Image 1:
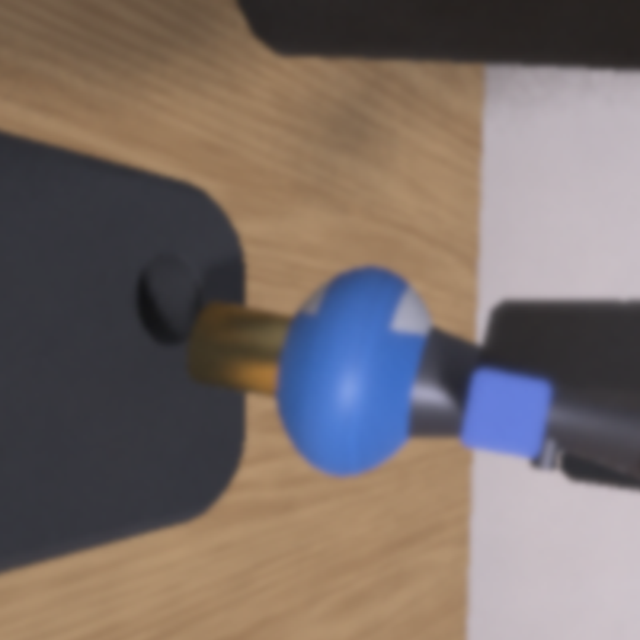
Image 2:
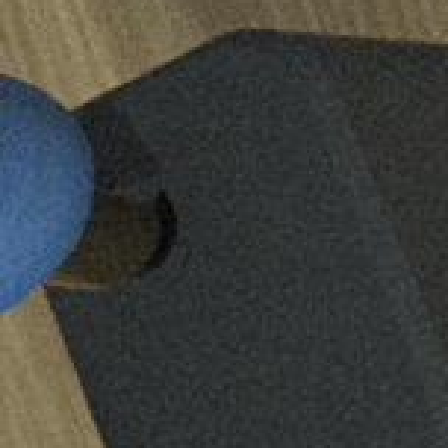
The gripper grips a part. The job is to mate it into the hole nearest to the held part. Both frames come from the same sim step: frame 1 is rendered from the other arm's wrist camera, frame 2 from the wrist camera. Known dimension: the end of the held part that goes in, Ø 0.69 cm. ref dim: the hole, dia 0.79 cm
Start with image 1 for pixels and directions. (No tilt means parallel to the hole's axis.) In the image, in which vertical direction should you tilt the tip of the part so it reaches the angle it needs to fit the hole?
Down
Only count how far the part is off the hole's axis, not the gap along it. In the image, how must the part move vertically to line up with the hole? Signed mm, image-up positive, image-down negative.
+3.5 mm
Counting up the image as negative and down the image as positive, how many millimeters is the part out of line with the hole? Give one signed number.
+3.5 mm
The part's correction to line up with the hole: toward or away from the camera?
Away
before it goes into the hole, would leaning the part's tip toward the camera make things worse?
yes
